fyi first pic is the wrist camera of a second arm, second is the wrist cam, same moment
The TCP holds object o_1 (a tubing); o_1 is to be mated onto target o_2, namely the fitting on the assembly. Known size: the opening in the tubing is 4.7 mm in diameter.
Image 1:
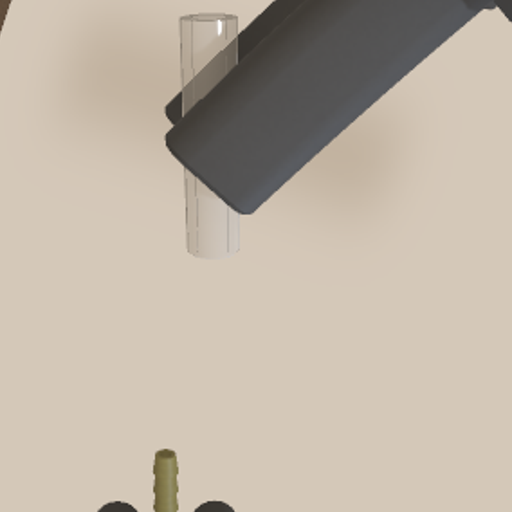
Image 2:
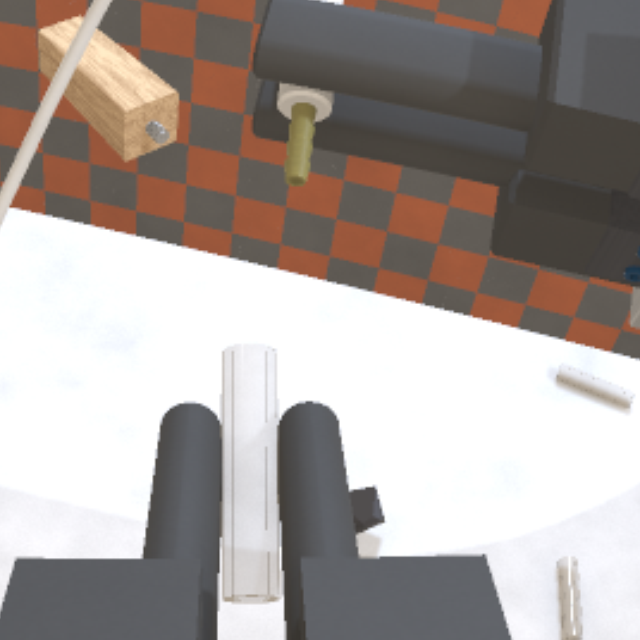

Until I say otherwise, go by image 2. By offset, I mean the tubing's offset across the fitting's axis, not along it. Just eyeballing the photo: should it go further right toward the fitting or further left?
It should go further right.
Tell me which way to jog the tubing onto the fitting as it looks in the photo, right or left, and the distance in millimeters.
Right, 3.6 millimeters
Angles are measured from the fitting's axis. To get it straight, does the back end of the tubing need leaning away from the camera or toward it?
Toward the camera
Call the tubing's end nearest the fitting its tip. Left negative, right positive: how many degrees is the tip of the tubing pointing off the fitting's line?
-7.3°
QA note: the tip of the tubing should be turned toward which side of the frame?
Right
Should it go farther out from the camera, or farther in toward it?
Farther out from the camera, 7.0 mm.
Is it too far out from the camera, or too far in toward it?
Too far in toward the camera, 7.0 mm.
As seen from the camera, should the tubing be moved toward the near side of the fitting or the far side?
far
